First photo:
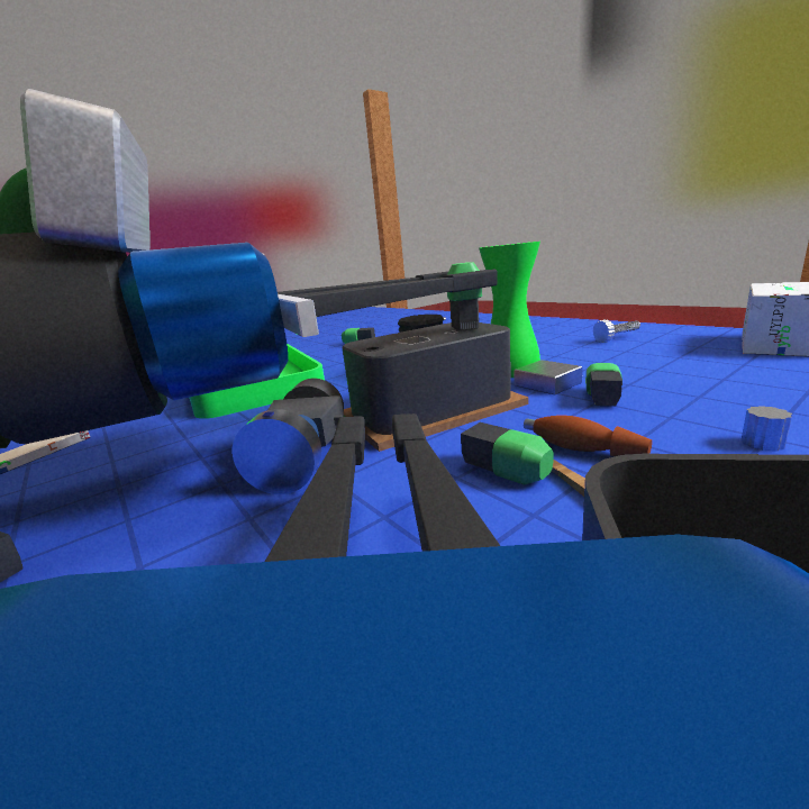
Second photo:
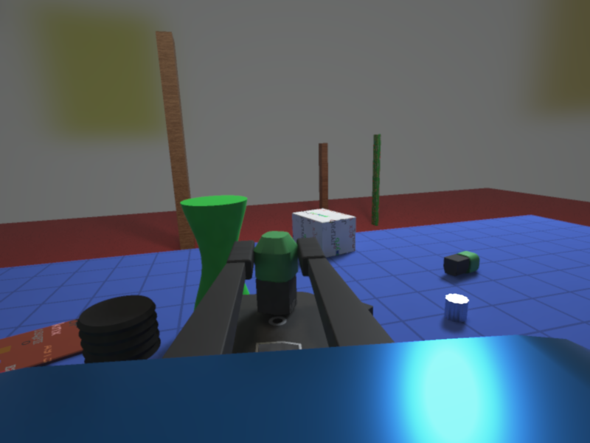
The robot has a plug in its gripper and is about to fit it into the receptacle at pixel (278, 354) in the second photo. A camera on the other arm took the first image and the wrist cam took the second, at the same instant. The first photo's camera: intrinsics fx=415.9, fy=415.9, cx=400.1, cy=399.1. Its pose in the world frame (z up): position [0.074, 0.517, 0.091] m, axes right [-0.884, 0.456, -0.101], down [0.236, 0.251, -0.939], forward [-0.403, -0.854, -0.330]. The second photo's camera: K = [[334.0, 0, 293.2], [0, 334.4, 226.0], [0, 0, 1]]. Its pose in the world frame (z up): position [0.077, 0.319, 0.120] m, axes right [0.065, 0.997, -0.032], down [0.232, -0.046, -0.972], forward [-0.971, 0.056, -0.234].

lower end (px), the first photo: [466, 327]
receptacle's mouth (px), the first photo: [413, 340]
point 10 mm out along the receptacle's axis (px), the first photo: [412, 321]
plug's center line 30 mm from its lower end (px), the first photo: [463, 273]
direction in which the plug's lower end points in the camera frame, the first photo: [0.11, 0.94, 0.33]
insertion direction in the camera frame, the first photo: [0.10, 0.94, 0.33]
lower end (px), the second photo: [278, 307]
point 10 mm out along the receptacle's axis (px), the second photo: [277, 330]
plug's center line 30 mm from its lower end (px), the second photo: [275, 245]
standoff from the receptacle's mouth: 1.5 mm
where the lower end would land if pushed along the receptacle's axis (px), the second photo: [278, 310]
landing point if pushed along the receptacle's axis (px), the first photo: [466, 329]

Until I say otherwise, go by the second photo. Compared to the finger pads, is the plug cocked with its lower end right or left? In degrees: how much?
0°

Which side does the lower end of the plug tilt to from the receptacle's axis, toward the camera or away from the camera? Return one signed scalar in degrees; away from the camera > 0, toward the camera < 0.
0

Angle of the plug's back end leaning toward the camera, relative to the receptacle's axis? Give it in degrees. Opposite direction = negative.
0

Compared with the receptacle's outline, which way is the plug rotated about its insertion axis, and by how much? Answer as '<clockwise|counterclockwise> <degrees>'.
clockwise 23

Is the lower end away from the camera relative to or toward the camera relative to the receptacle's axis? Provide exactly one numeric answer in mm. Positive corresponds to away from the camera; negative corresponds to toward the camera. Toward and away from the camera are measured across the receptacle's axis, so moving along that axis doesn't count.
34.5
